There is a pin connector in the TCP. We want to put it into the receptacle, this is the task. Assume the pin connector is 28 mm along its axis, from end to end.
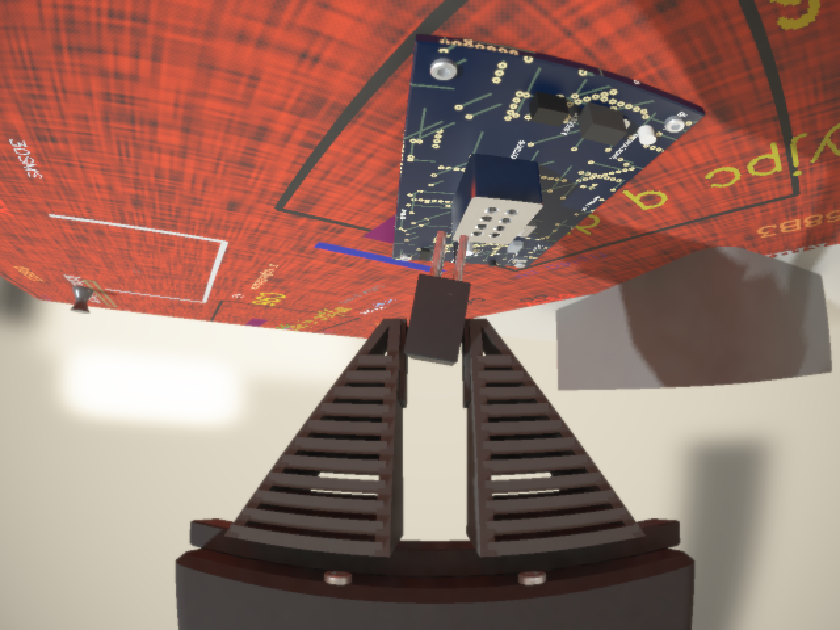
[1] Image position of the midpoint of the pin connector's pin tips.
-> [452, 245]

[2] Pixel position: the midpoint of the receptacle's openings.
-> [493, 223]

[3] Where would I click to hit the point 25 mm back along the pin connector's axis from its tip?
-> [433, 347]

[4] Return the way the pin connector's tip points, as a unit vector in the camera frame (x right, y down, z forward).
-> [0.18, -0.97, 0.14]

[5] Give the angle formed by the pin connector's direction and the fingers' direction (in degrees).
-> 19°

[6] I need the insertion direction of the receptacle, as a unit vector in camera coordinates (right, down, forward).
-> [0.01, -0.99, 0.17]

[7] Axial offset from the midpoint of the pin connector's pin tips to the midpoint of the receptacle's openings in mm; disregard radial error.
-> 8.0 mm

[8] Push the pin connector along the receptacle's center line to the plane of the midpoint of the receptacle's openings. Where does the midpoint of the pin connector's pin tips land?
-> [452, 216]

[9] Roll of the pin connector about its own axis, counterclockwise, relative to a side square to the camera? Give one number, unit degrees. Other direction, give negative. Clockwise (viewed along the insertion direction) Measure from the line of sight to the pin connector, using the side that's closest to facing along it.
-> +1

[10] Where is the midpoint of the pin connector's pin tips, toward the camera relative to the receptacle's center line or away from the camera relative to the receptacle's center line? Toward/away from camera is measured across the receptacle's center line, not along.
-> toward

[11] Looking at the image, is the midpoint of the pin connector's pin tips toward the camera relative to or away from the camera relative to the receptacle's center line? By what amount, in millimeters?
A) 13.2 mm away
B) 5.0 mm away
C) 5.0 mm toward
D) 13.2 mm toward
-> C

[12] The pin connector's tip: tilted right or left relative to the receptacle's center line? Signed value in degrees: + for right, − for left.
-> +10

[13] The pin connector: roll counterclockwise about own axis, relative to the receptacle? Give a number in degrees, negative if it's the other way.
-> +8

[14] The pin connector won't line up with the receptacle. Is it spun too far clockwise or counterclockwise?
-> It's spun 8° too far counterclockwise.

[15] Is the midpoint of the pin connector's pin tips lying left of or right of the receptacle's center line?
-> left

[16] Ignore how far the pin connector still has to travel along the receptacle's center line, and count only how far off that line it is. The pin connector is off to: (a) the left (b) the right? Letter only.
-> a

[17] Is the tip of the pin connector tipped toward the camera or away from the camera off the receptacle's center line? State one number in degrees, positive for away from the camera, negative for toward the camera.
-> 0
